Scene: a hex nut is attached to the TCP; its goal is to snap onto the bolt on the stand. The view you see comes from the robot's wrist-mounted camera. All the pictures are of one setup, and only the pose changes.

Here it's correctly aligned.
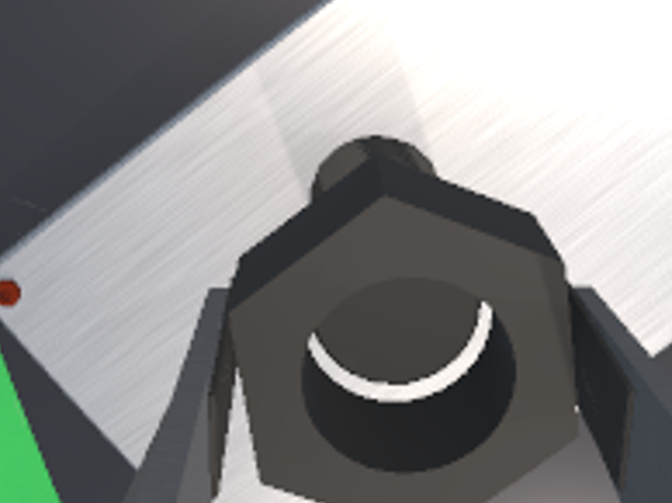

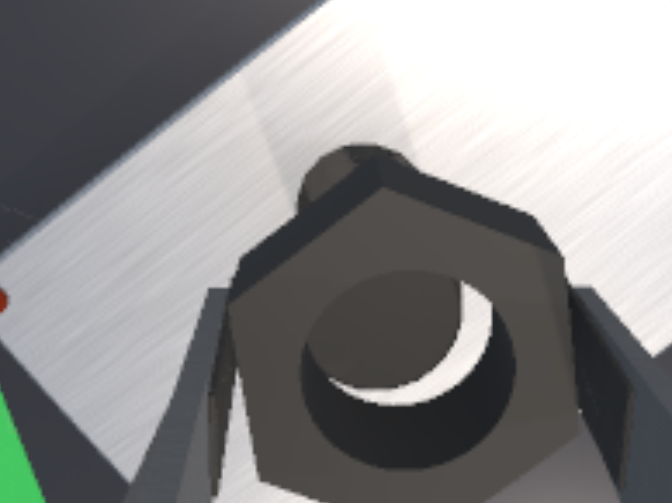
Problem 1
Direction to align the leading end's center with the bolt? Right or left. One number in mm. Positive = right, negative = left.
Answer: -3
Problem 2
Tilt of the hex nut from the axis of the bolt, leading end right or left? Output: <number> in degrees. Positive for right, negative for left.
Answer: 0
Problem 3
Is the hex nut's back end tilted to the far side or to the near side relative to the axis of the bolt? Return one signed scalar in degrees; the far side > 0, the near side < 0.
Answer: -2
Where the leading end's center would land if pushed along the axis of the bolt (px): (397, 311)
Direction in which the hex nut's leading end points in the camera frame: [0.01, -0.14, 0.99]

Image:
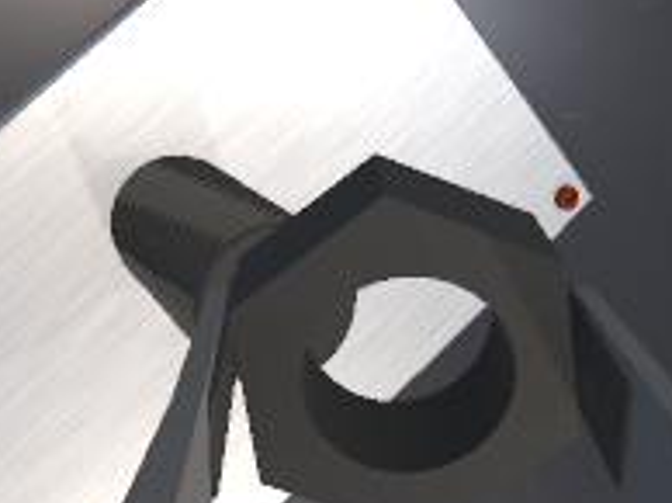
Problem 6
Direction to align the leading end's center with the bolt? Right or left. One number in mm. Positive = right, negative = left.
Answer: -13
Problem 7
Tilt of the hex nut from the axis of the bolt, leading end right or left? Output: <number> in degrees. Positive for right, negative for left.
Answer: 21
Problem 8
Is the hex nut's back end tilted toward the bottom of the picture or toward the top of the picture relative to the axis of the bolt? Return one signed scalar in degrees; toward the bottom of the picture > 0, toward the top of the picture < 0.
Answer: 3
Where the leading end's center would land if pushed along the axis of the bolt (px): (370, 297)
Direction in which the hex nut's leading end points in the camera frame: [0.00, -0.19, 0.98]

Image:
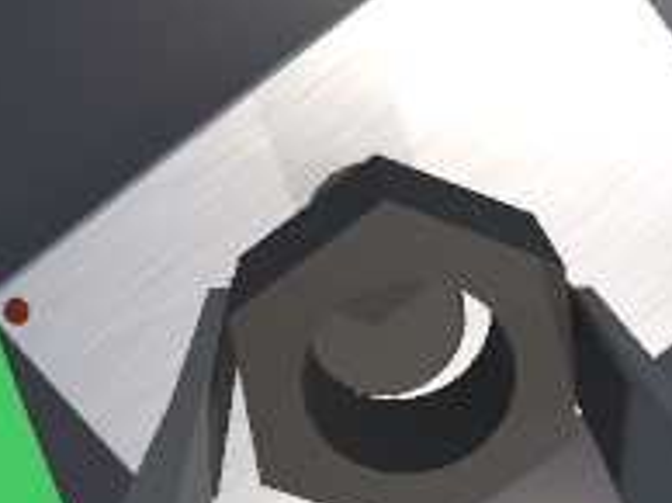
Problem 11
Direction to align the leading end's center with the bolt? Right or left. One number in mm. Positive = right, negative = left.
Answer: -2
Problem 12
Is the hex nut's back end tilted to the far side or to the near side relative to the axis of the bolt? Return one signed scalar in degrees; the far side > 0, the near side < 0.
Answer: 3
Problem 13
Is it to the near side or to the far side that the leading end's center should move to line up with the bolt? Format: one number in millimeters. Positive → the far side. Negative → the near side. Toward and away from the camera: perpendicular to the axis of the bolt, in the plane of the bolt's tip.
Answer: 6
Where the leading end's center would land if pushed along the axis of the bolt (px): (391, 285)
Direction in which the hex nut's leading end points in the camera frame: [-0.01, -0.21, 0.98]

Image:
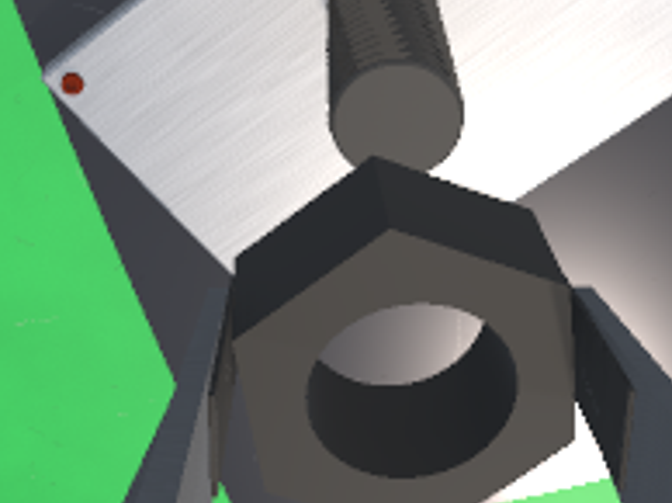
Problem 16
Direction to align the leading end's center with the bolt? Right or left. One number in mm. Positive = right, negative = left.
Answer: 4
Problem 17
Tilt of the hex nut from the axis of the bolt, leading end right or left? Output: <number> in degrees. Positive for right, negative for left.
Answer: -4
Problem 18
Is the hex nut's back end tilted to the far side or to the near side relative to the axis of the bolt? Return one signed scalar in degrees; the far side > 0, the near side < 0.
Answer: -5
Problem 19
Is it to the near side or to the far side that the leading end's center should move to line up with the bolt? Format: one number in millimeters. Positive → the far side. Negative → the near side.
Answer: 1
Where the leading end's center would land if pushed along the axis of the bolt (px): (375, 119)
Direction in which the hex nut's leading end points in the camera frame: [-0.05, -0.35, 0.93]

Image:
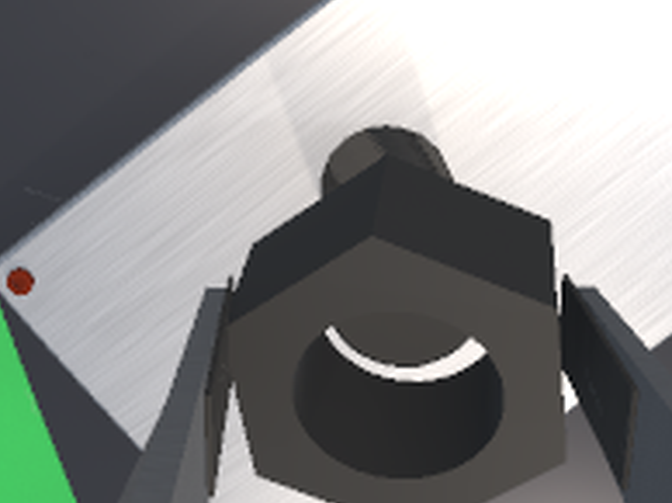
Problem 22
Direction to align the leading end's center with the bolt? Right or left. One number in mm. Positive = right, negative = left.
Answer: 0
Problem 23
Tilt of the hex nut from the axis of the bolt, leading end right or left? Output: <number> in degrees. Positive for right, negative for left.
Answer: 11
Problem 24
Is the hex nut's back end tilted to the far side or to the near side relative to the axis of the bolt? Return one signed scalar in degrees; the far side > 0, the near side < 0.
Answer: 11
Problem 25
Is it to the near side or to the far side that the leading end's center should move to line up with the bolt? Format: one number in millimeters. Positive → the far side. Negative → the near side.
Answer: 0
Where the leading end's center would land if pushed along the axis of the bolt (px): (407, 289)
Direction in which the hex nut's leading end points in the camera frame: [0.14, -0.40, 0.91]

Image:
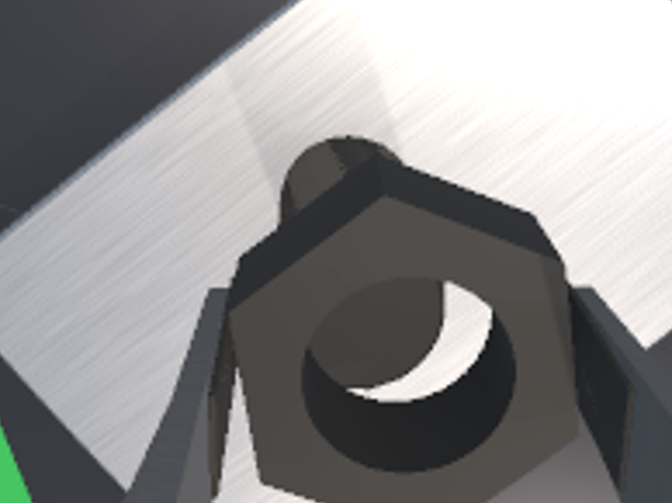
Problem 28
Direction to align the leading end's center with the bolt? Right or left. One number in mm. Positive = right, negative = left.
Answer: -5
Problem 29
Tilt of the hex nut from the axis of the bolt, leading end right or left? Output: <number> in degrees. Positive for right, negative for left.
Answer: 0
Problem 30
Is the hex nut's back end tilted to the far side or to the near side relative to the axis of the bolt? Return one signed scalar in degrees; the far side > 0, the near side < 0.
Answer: 0
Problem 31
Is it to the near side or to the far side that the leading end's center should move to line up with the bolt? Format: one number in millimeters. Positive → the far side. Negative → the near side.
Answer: -1
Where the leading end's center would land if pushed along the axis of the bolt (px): (397, 314)
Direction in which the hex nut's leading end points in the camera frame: [0.00, -0.19, 0.98]

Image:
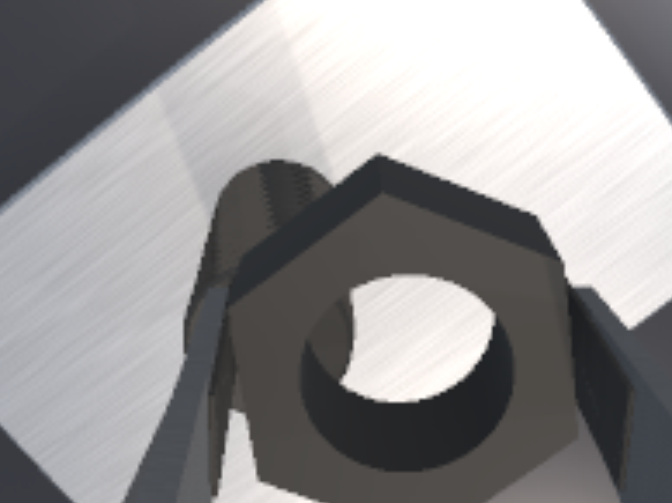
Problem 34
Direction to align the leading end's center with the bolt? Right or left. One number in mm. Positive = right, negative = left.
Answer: -18
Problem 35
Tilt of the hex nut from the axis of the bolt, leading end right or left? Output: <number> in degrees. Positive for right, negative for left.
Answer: 1
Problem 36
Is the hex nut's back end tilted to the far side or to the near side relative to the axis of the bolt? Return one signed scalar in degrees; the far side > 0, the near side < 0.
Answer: -2
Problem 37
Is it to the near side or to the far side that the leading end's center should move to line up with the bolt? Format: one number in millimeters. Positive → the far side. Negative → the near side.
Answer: 5
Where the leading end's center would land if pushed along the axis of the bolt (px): (398, 307)
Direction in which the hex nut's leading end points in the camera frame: [0.02, -0.17, 0.98]
